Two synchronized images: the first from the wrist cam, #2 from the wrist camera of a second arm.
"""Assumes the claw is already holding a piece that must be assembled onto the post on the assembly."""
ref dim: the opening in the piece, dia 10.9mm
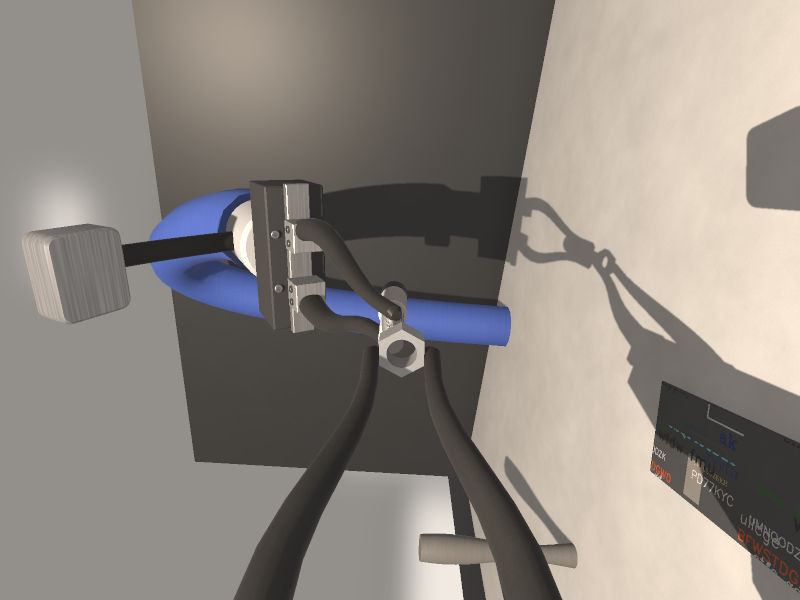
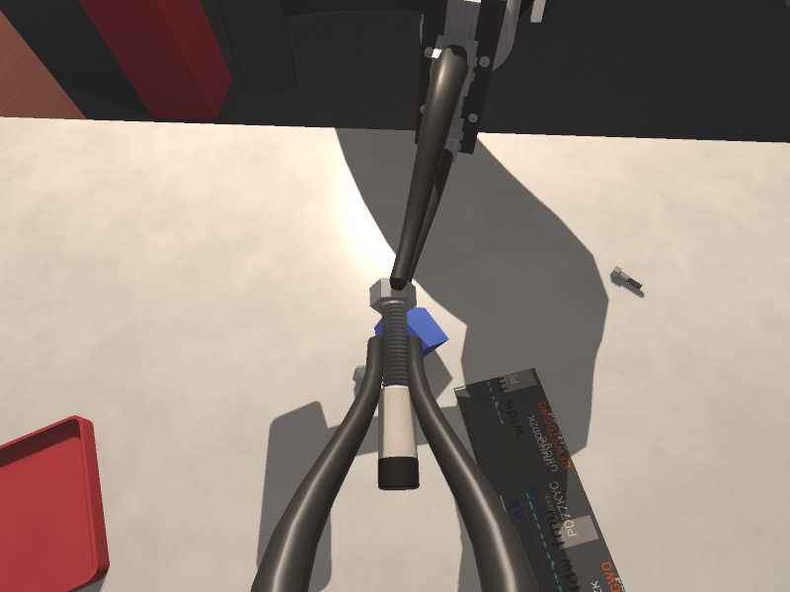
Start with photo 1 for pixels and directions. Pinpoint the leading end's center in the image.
(401, 344)
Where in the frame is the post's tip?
(390, 342)
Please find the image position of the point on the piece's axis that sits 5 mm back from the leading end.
(401, 349)
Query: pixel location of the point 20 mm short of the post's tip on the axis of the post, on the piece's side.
(389, 365)
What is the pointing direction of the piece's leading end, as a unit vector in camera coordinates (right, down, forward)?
[0.01, -0.30, 0.95]
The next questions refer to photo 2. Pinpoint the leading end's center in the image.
(393, 306)
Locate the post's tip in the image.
(394, 306)
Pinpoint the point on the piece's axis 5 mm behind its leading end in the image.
(392, 295)
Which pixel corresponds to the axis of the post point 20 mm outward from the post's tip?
(392, 262)
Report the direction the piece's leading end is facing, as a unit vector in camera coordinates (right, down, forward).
[0.03, 0.89, -0.46]
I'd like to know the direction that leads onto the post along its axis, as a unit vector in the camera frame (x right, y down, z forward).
[0.02, 0.89, -0.46]
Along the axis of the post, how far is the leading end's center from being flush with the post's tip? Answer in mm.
2.2 mm
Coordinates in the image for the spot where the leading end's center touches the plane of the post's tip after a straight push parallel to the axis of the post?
(393, 311)
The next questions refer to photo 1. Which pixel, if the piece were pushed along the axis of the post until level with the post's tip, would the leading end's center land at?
(401, 342)
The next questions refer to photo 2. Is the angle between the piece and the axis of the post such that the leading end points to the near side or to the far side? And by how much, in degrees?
0°
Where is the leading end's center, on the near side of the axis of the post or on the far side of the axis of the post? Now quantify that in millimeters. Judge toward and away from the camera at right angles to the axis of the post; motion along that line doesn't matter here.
4.2 mm to the far side
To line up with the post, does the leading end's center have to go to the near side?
Yes
